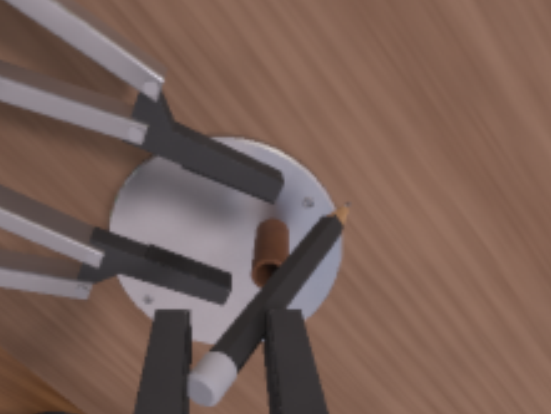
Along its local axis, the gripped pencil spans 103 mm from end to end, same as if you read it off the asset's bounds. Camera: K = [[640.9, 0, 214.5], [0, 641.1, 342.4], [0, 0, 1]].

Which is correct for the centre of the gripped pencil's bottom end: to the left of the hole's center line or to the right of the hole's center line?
Right

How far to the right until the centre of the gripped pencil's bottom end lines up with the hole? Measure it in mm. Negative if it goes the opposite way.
-27.5

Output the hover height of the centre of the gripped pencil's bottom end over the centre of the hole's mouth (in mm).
10.0 mm

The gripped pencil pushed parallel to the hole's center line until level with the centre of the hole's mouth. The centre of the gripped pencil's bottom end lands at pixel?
(347, 190)

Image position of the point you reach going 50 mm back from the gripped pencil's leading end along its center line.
(292, 275)

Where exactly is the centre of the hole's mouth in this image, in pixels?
(269, 275)

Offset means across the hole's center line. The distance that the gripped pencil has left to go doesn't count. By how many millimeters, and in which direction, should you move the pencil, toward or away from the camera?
32.3 mm away from the camera

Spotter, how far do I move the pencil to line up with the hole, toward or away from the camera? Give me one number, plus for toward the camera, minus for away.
-32.3 mm

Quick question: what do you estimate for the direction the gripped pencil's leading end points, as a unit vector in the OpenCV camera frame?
[0.45, -0.54, 0.71]

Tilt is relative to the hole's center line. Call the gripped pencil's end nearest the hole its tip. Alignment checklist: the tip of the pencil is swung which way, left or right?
right

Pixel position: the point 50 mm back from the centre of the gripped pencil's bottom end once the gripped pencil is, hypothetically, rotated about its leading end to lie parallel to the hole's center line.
(360, 288)

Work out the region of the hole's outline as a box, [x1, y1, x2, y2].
[255, 263, 283, 287]

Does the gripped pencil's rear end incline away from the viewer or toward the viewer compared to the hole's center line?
Toward

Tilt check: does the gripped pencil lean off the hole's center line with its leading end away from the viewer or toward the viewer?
Away

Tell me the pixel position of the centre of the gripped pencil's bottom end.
(349, 203)

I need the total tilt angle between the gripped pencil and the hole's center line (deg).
21°
